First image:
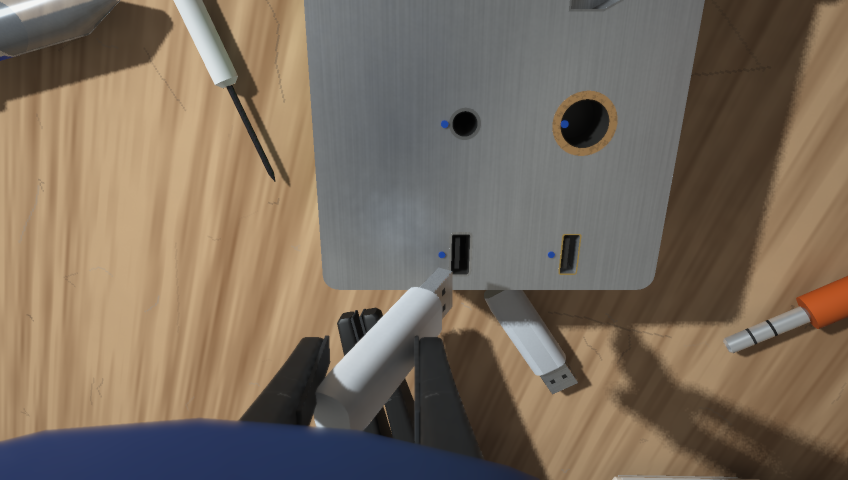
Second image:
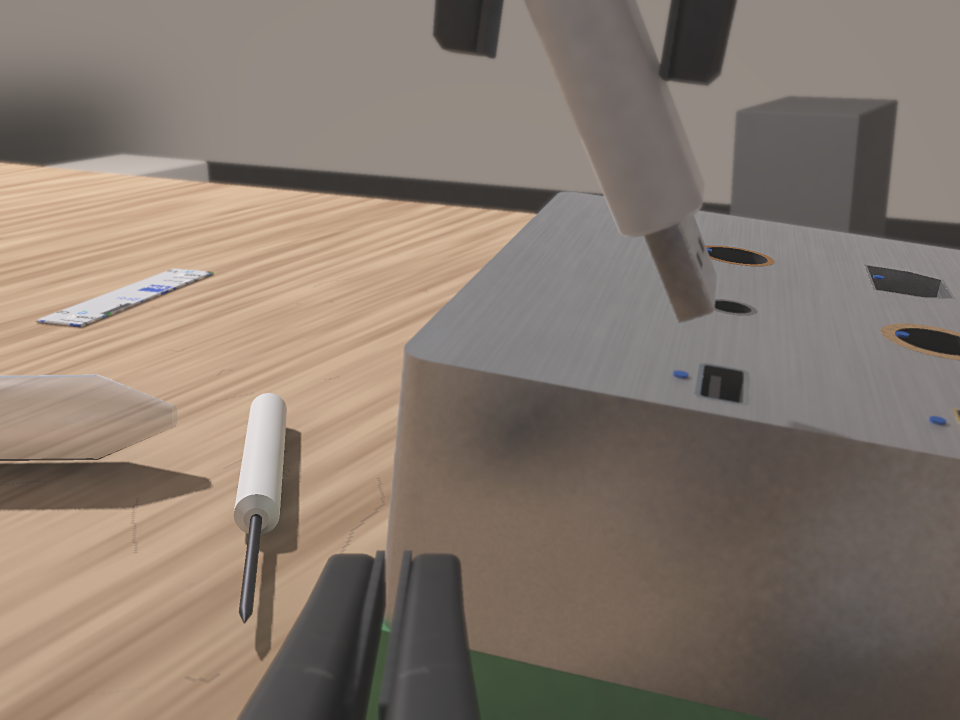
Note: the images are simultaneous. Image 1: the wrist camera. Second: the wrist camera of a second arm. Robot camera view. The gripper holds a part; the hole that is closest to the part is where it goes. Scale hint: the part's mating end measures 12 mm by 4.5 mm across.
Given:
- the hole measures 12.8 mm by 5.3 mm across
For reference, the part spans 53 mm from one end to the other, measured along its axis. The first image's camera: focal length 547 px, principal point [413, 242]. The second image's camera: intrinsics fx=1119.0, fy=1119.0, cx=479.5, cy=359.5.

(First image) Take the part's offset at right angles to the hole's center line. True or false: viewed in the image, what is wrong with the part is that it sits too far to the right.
False
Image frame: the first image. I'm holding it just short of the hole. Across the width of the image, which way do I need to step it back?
To the right.
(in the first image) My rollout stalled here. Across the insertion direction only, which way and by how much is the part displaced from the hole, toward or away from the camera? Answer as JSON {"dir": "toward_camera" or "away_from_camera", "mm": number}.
{"dir": "away_from_camera", "mm": 3.9}
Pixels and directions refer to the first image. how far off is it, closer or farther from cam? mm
farther, 3.9 mm
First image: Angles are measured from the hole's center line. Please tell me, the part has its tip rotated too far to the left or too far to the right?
Too far to the right.
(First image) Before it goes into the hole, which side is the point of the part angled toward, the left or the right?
It's angled toward the right.
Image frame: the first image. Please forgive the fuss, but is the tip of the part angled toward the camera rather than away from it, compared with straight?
Yes
